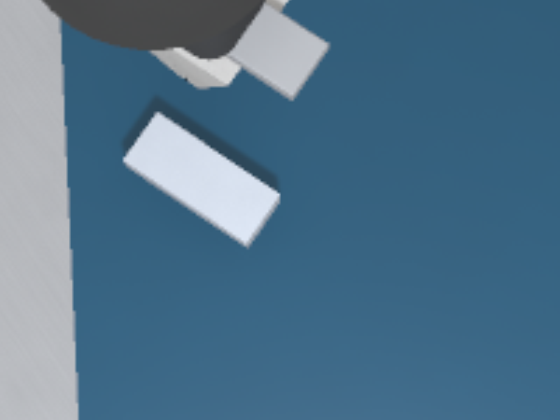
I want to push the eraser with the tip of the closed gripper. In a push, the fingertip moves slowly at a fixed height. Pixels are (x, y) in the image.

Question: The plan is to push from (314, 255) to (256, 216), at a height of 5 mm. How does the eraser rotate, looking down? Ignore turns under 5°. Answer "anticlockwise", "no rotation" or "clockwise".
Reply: no rotation
